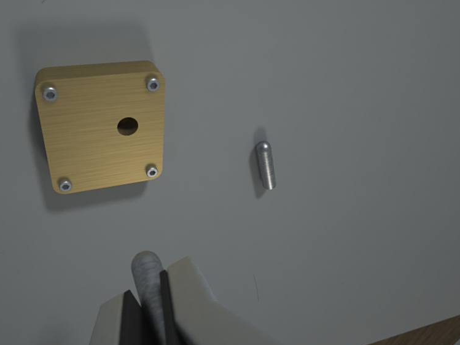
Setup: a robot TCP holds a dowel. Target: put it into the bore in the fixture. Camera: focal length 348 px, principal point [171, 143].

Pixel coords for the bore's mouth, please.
[127, 126]
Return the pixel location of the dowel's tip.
[142, 254]
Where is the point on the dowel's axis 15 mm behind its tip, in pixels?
[158, 303]
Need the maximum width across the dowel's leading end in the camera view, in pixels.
14 px
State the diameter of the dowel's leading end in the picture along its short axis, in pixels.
8 px
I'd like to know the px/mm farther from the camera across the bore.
2.0
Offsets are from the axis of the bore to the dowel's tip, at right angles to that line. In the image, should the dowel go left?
No
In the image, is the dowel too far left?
Yes
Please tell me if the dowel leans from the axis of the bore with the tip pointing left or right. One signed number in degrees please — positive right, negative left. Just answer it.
-1
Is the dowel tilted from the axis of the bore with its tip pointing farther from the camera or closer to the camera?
closer
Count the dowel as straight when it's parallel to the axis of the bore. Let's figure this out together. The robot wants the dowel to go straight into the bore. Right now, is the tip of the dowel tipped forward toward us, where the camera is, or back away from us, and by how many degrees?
Forward toward us, 3 degrees.
